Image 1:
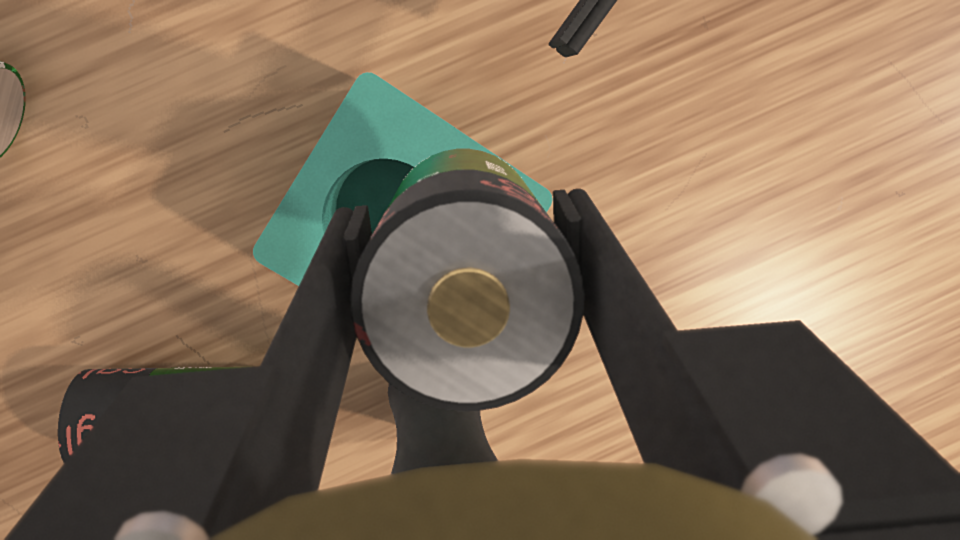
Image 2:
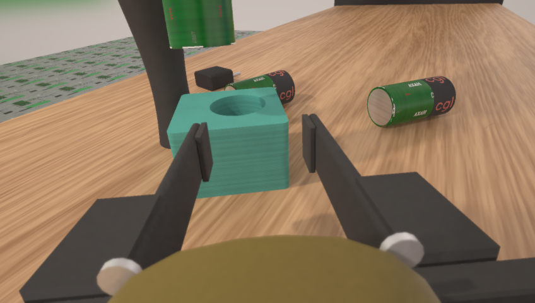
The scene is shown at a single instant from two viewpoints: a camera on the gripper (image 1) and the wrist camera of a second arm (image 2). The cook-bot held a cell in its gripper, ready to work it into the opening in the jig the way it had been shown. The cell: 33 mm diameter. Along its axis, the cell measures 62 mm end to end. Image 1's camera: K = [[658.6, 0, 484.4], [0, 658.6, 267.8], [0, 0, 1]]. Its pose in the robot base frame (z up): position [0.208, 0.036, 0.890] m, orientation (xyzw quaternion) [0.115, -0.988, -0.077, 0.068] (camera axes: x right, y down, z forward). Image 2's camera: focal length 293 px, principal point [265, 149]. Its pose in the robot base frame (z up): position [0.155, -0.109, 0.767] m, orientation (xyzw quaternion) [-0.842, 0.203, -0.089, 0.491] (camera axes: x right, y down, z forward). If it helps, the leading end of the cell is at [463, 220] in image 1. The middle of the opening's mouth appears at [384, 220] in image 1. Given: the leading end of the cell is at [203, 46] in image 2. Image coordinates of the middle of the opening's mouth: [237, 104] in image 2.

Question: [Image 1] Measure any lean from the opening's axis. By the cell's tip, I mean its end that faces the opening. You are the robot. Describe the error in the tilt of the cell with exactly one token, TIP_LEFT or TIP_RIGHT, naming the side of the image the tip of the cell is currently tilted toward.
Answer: TIP_RIGHT
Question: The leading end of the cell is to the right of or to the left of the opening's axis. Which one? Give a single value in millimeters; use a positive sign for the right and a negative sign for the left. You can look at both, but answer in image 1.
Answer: 19.2
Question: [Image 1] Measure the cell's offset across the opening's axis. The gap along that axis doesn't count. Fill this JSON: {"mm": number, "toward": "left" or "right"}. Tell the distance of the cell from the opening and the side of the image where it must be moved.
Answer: {"mm": 19.2, "toward": "left"}
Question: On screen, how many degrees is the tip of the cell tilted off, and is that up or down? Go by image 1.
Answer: 5.8°, up
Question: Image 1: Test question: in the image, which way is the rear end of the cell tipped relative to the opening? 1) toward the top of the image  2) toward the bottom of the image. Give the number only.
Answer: 2
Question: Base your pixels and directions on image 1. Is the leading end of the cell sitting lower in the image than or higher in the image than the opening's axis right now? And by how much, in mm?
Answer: 3.4 mm higher
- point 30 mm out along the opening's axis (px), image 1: [380, 232]
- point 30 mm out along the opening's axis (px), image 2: [232, 55]
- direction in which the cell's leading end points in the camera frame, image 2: [0.06, 0.92, 0.39]
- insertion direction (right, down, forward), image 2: [0.05, 0.86, 0.50]
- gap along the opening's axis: 38.3 mm
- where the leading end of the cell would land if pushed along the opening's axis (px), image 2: [213, 115]
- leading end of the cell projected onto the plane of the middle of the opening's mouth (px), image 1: [452, 208]
